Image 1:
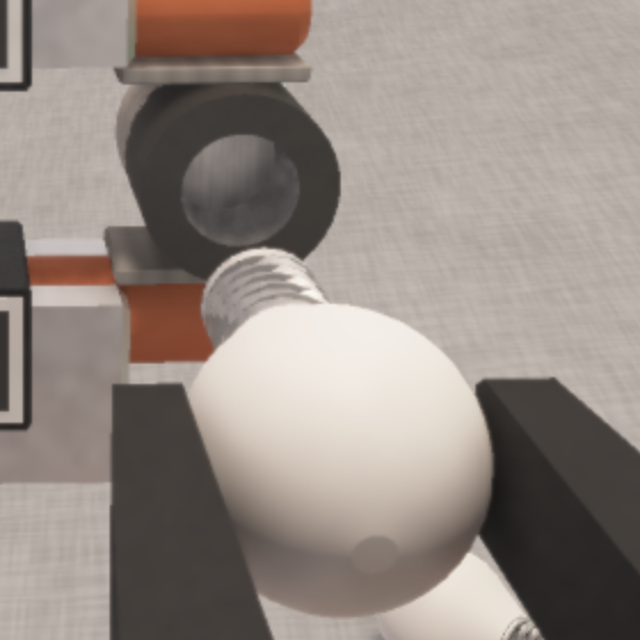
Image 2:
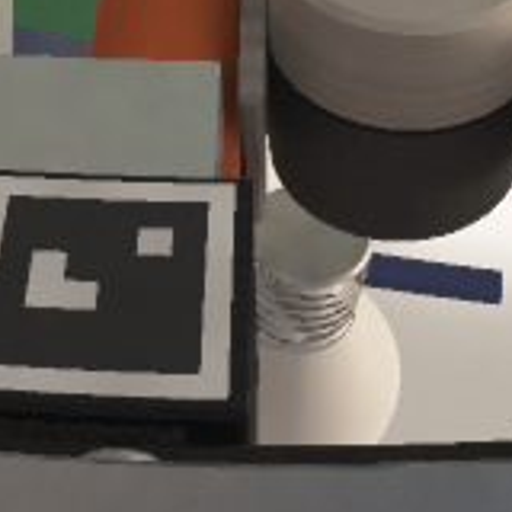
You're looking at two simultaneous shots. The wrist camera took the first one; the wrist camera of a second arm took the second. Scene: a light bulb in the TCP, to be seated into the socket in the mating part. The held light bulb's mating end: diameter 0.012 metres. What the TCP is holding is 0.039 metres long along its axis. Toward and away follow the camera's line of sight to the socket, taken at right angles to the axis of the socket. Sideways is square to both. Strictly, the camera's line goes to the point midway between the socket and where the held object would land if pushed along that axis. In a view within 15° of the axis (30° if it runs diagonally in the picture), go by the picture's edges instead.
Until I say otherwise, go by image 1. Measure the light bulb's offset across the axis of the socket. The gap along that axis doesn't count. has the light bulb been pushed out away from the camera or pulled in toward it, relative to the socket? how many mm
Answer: pushed out away from the camera, 6.0 mm
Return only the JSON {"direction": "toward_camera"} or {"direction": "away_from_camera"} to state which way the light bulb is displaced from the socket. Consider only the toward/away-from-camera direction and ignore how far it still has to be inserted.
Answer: {"direction": "away_from_camera"}
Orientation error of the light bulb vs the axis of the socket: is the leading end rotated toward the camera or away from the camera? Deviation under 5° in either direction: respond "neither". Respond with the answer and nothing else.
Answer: toward
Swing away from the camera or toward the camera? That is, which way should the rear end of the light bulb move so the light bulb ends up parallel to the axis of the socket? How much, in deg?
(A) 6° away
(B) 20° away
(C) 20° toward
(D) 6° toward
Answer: D
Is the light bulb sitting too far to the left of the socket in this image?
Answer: Yes
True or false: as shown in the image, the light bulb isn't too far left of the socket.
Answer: False
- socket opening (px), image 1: (240, 191)
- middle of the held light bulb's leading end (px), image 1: (259, 298)
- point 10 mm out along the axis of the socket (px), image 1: (259, 223)
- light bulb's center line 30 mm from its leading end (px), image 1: (340, 479)
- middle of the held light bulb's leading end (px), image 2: (310, 231)
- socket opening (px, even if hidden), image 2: (395, 140)
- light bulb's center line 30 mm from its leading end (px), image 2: (275, 387)
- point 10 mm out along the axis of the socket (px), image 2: (389, 212)
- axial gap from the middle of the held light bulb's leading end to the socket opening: 0.0125 m
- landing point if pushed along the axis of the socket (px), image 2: (311, 143)
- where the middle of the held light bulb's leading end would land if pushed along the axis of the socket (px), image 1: (235, 253)
